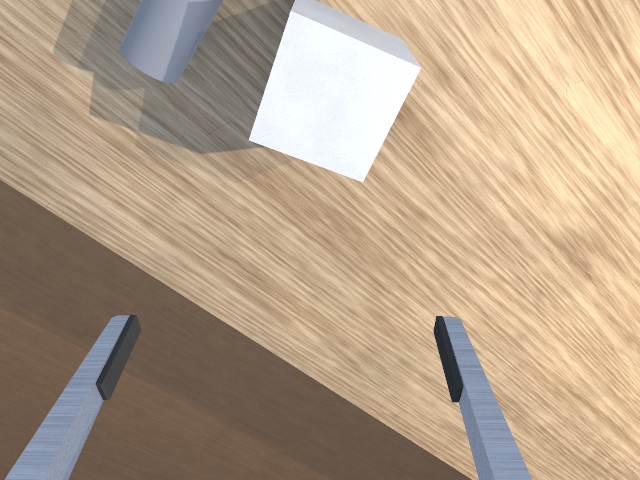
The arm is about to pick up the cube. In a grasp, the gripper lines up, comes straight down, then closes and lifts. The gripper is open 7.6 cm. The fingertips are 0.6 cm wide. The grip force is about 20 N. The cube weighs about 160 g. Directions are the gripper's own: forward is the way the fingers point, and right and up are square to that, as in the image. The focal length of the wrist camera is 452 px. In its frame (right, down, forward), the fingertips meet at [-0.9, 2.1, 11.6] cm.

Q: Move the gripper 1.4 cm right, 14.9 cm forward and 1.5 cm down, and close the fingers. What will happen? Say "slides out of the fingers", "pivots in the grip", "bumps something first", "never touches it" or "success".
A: slides out of the fingers

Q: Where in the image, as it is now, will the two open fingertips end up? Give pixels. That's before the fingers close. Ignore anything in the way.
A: [263, 145] and [402, 145]

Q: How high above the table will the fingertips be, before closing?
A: 1.3 cm

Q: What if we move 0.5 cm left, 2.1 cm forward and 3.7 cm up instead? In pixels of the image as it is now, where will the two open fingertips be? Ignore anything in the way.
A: [111, 154] and [417, 155]

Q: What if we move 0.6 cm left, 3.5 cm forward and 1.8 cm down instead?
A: [168, 286] and [388, 287]
